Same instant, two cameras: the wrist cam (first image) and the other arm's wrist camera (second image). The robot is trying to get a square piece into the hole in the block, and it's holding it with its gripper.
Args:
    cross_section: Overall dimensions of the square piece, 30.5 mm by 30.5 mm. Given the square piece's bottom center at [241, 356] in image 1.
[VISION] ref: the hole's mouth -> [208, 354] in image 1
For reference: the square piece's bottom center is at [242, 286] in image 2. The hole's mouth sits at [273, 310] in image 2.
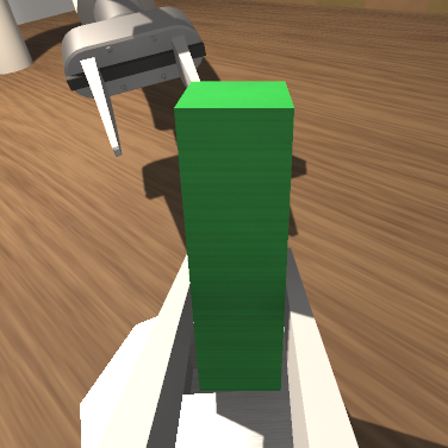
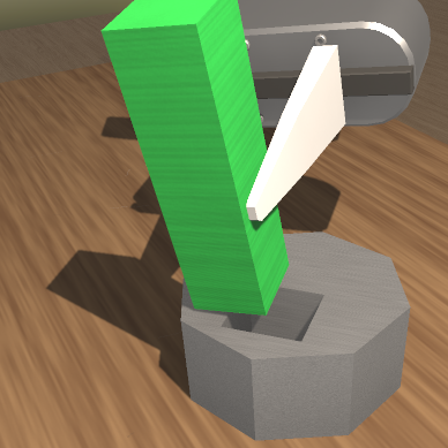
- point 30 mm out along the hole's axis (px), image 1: [195, 311]
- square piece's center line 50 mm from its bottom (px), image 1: [239, 258]
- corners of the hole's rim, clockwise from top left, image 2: [249, 282], [324, 294], [301, 341], [220, 326]
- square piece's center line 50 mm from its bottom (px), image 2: [214, 179]
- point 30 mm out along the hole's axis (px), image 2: [272, 244]
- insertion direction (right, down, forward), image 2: [0.04, 0.78, 0.62]
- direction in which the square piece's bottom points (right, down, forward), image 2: [0.19, 0.70, 0.69]
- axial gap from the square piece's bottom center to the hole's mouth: 5.5 mm
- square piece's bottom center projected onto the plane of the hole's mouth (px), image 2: [243, 297]
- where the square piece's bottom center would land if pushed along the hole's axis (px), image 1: [242, 363]
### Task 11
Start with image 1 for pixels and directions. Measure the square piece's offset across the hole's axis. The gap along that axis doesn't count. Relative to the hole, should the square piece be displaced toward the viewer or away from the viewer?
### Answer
Away from the viewer
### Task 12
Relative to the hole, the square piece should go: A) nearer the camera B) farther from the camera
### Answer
B
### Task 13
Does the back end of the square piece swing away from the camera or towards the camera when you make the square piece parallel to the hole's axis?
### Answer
towards
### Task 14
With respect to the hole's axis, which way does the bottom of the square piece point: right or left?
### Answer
left
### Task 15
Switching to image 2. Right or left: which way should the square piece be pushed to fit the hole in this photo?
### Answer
It should be pushed to the right.
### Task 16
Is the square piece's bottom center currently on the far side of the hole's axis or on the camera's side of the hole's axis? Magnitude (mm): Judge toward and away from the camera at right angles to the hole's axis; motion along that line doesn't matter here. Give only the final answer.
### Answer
far side, 9.8 mm
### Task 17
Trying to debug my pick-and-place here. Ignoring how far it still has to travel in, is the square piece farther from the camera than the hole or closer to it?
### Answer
Farther
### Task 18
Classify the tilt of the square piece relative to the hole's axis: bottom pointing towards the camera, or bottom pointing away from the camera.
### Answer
away
